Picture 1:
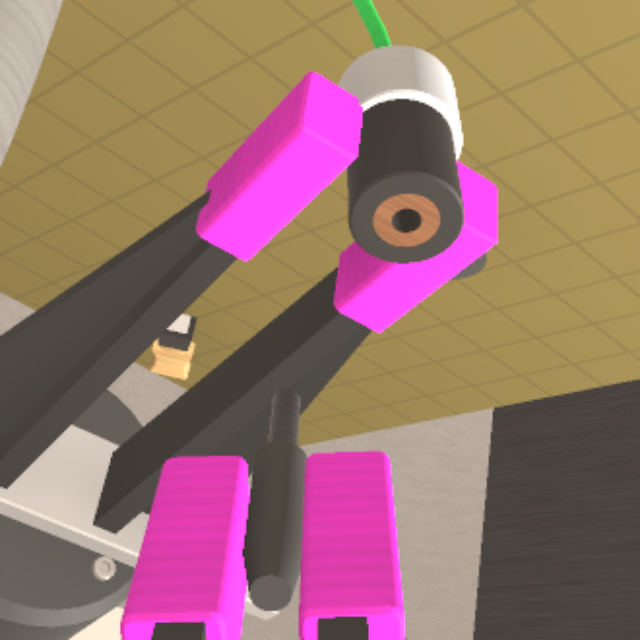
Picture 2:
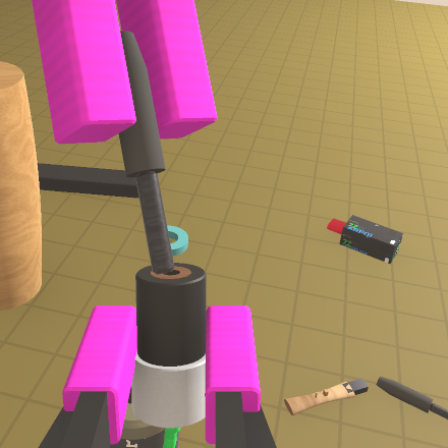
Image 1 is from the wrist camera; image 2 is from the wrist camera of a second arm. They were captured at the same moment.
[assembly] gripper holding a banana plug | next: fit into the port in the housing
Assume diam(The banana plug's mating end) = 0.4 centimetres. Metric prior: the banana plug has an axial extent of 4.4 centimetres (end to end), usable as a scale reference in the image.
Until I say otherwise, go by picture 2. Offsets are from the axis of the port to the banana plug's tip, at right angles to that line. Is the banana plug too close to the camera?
Yes.
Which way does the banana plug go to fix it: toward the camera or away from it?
Away from the camera, 30 mm.
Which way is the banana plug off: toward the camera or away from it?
Toward the camera, 30 mm.
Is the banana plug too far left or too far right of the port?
left
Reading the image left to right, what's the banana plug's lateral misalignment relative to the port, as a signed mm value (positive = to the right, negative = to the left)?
-1 mm
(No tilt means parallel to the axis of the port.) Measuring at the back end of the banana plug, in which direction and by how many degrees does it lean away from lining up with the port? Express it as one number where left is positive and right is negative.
+10°
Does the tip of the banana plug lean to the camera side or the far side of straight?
It leans to the camera side, by 16°.
